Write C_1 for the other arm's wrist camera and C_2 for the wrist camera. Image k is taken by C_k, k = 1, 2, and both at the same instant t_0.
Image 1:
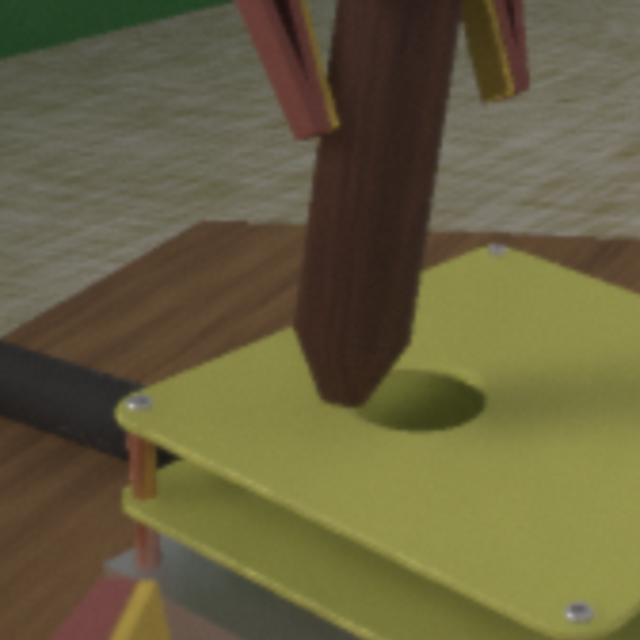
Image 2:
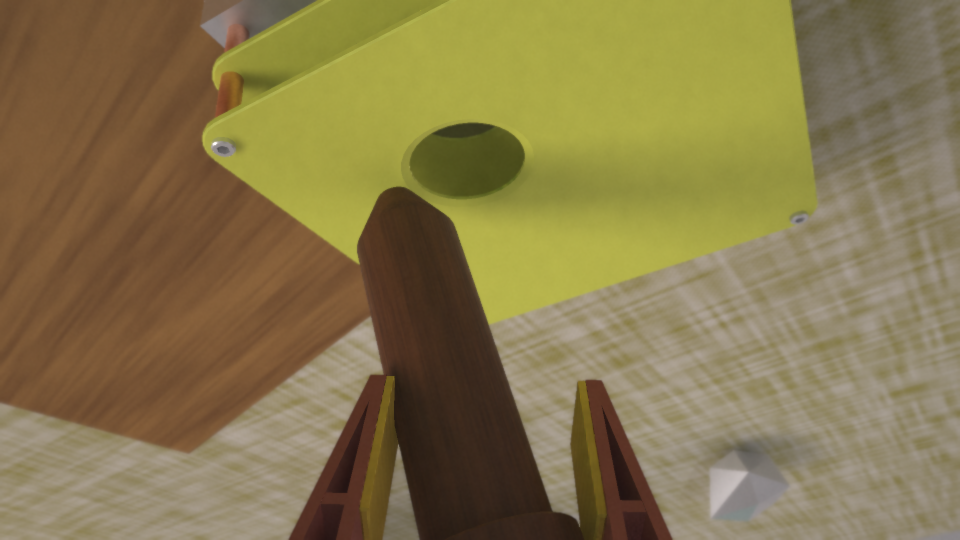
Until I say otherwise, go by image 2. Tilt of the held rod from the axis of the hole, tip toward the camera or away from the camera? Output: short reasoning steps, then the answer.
If it were straight, the held rod would be seen about 52° from end-on
It's seen about 46° from end-on
Its rear end leans 52 - 46 = 6° toward the camera, so its tip points away from the camera
So: Away
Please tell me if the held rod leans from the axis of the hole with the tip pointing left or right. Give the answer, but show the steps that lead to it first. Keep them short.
Tip at [395, 200]
50 mm back along its center line: [446, 384]
If it were straight, that would be at [404, 404]
The difference has a component of 44.9 px right
At about 5.21 px/mm, that's 44.9 / 5.21 = 8.6 mm
Its rear end leans asin(8.6 / 50) = 10° that way, so its tip points left
So: Left
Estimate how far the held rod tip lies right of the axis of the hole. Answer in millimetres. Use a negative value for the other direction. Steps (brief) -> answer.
Tip at [395, 200], hole at [467, 166]
Gap along the axis ≈ 4.6 mm
Pushed straight in, it lands at [394, 185]
Its miss has a component of 74.2 px left
Scale that way ≈ 4.26 px/mm
Offset = 74.2 / 4.26 = 17.4 mm
So: -17.4
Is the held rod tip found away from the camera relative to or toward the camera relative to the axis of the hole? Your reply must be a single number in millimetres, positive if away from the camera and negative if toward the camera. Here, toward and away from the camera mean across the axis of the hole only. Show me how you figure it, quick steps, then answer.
Image 2: tip at [395, 200], hole at [467, 166]
Image 1: tip at [343, 399], hole at [419, 395]
Let g be the gap along the axis, d the offset away from image 2's camera, and s the offset to the right in image 2
s ≈ -17.4 mm
In image 2 it looks 5.9 mm out along the axis: 0.77 g + 0.64 d + 0.05 s = 5.9
In image 1 it looks -1.0 mm out along the axis: 0.88 g - 0.44 d + 0.17 s = -1.0
Solving: g = 4.7 mm, d = 4.9 mm
So: +4.9
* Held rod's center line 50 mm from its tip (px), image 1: [379, 148]
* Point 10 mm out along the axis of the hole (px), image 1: [420, 351]
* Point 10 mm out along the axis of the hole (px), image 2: [471, 200]
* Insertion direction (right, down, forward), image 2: [-0.10, -0.85, 0.52]
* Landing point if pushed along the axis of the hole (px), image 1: [342, 420]
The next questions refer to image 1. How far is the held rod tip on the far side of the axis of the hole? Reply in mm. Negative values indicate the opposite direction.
-10.4
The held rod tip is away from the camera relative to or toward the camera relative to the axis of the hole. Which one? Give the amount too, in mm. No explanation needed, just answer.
Toward, 10.4 mm
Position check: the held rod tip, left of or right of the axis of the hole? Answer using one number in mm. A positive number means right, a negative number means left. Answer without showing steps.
-14.8
